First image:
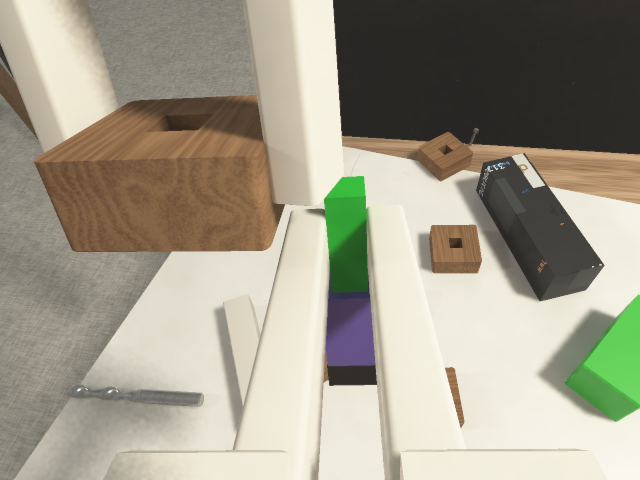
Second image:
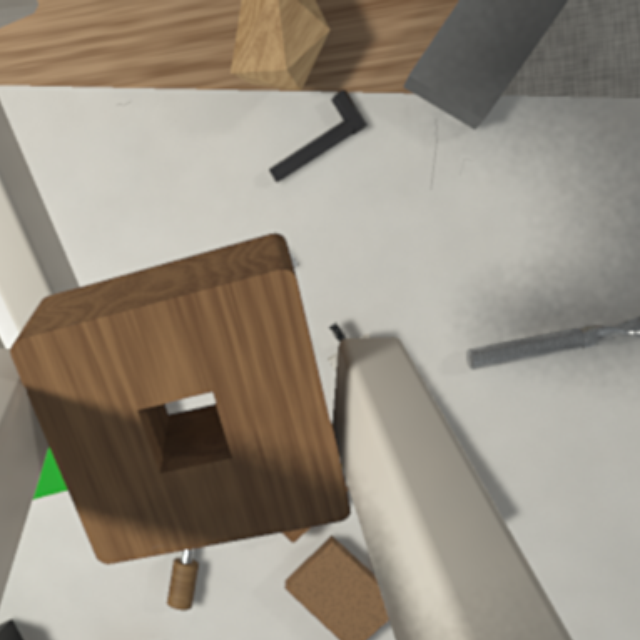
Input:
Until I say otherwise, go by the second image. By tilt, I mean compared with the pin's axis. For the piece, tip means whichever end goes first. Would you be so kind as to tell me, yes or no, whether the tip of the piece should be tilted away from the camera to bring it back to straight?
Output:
Yes
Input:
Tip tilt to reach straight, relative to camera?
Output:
4° away from the camera.
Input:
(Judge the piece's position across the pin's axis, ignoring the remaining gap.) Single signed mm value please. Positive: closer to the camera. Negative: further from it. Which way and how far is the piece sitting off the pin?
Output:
29.2
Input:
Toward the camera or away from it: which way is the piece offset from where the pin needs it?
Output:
Toward
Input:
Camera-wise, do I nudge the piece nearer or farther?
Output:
farther
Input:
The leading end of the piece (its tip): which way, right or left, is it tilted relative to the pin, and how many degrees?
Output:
Left, 2°
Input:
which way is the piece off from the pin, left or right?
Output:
right
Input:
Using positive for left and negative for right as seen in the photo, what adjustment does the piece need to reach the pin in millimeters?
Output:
+18.8 mm
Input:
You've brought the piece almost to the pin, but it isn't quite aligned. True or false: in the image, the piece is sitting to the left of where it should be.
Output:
False
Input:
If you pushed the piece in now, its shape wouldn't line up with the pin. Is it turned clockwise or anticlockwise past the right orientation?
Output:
It's turned clockwise past it.
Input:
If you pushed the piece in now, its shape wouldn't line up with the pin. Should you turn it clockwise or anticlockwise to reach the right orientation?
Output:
Turn it anticlockwise.
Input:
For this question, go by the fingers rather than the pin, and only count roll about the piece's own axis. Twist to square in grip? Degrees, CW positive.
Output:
+14°
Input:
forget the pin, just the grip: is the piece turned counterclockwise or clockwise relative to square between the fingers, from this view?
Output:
counterclockwise
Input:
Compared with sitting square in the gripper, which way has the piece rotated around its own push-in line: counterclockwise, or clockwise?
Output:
It has rotated counterclockwise, by 14 degrees.
